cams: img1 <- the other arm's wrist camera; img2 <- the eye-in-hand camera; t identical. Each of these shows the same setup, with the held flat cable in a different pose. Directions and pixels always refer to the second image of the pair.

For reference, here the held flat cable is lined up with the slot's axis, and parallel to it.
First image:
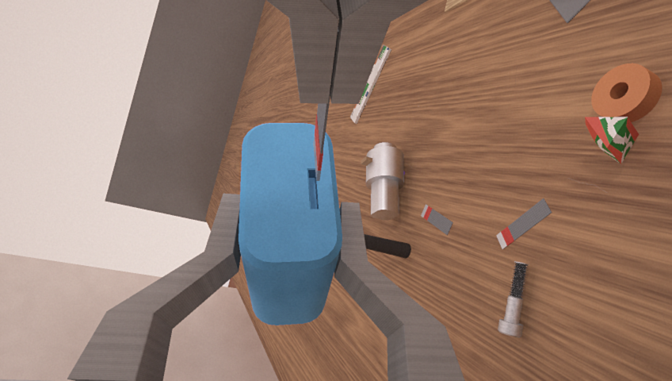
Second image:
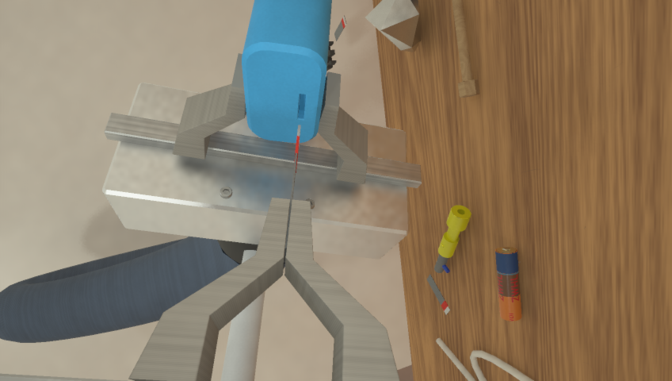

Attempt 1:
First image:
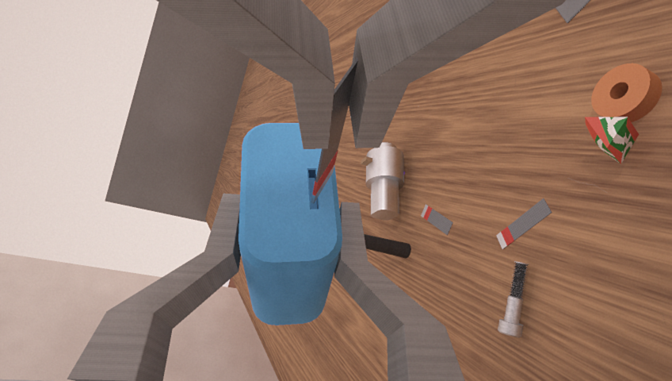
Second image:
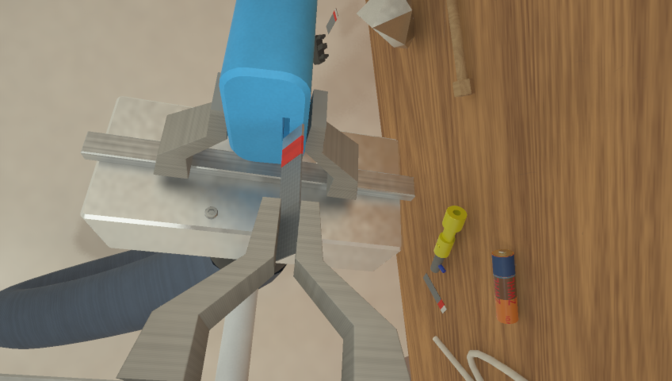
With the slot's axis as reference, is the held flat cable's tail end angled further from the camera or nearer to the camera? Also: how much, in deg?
2° further
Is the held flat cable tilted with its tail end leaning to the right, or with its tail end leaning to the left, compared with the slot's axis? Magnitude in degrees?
2° right
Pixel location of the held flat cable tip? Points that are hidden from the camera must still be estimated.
(293, 131)
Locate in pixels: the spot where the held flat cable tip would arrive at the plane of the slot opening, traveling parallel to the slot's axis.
(293, 131)

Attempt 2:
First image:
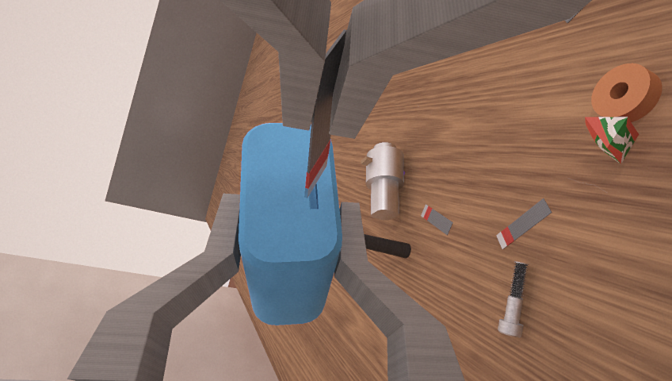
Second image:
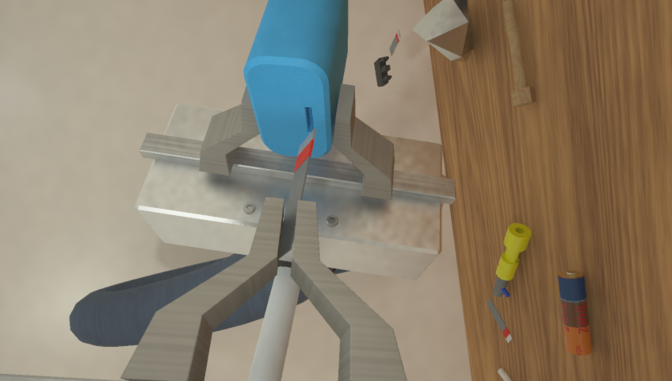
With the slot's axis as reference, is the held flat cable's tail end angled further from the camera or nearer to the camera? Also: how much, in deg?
0°
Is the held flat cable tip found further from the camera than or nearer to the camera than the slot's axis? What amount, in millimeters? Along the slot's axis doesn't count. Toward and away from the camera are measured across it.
1.4 mm further
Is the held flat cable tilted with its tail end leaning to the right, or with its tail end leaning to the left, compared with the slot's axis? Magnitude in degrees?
0°
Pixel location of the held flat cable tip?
(307, 138)
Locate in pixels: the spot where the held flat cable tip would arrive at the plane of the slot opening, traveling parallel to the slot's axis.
(310, 124)

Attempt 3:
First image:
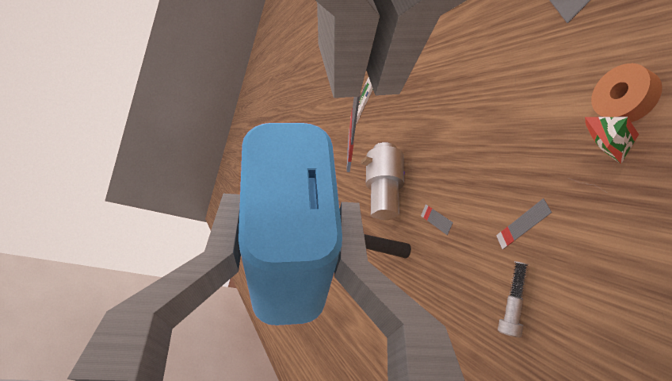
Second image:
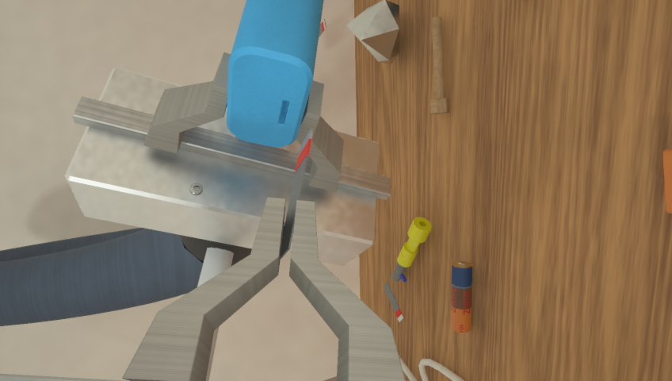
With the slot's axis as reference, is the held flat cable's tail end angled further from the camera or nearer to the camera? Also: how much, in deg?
0°
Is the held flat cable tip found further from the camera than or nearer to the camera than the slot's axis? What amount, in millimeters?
2.6 mm nearer
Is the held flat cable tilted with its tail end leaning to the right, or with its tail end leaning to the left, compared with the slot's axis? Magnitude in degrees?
3° left
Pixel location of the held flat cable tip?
(306, 137)
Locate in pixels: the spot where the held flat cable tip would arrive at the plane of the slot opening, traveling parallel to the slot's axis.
(310, 112)
